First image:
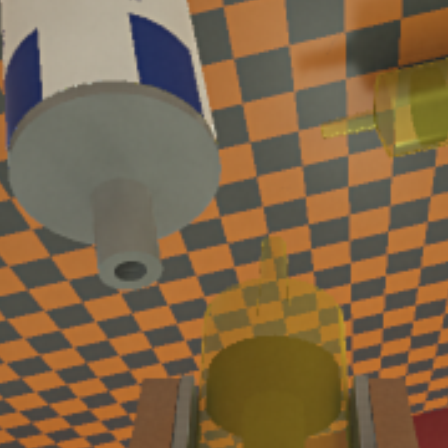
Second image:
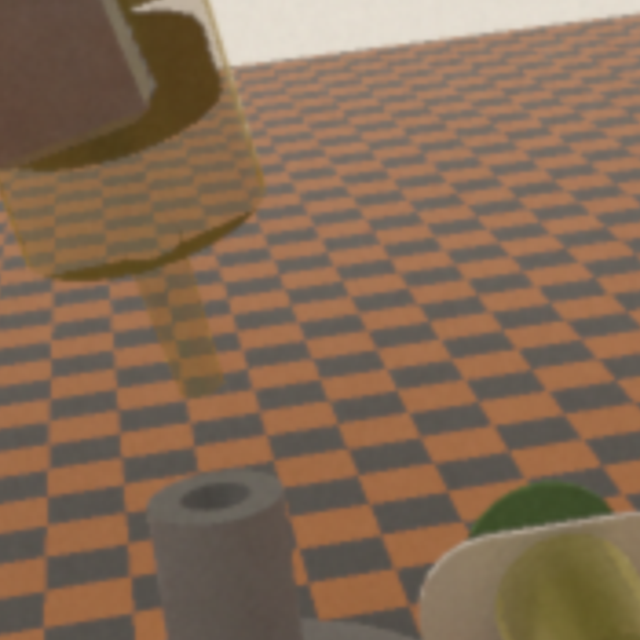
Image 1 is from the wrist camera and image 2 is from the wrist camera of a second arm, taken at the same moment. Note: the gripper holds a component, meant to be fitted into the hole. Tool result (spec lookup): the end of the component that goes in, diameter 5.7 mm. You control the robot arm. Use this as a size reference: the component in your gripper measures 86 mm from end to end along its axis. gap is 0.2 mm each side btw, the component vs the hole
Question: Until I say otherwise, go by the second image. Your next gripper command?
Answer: Tilt the component's rear end 9° to the right and 10° further from the camera, pivoting on its tip. Shift the component 27.2 mm nearer to the camera. Then push it straight in.
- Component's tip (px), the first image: (273, 245)
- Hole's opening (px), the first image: (130, 271)
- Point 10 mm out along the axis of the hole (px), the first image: (136, 316)
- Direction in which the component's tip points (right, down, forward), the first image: [0.00, -0.84, 0.55]
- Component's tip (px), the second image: (201, 386)
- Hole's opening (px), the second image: (215, 496)
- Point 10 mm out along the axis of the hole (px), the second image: (200, 388)
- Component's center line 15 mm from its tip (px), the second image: (157, 256)
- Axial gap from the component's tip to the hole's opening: 1.0 mm
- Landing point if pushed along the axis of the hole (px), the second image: (203, 395)
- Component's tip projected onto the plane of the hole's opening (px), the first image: (272, 240)
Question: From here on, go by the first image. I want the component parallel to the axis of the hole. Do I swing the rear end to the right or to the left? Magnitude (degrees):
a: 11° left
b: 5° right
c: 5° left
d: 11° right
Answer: d
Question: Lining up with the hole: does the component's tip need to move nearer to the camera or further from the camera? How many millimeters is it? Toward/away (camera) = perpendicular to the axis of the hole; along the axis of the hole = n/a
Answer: 1.9 mm further
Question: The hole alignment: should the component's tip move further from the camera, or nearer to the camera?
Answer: Further
